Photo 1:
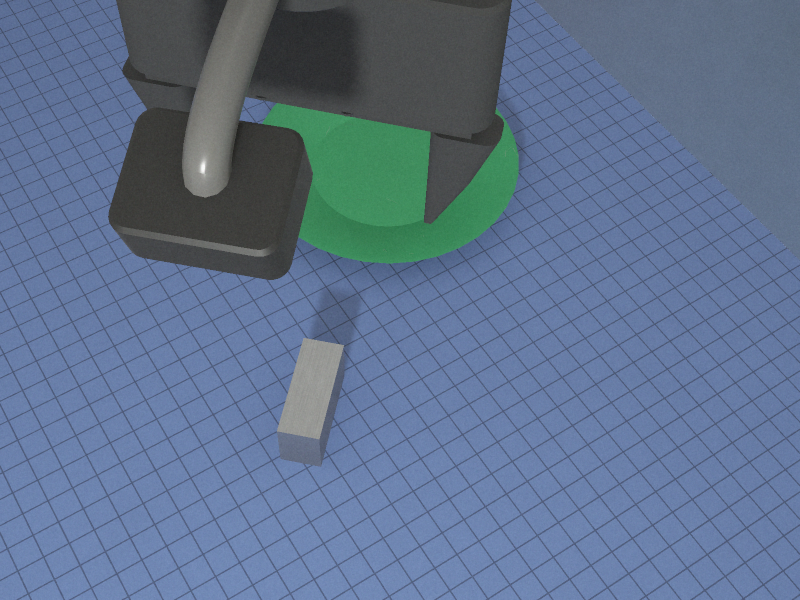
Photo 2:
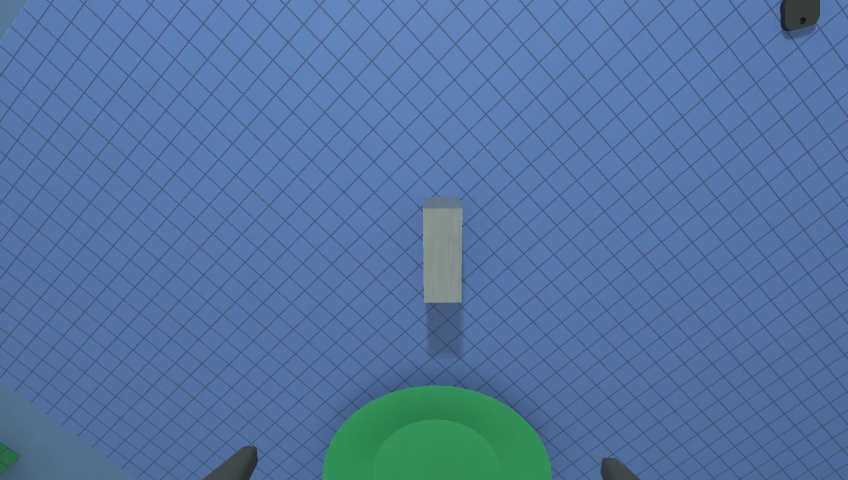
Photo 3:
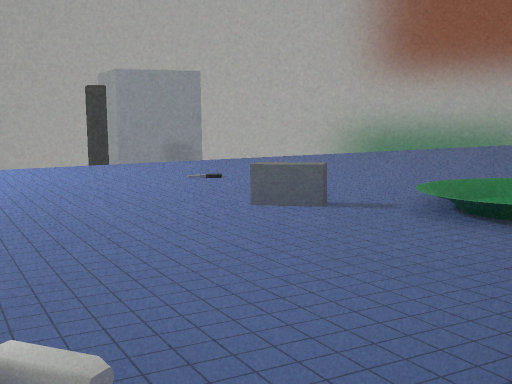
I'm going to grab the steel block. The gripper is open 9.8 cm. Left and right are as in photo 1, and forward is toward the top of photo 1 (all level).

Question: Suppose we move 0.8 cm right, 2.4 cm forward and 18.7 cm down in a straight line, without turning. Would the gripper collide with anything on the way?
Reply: No
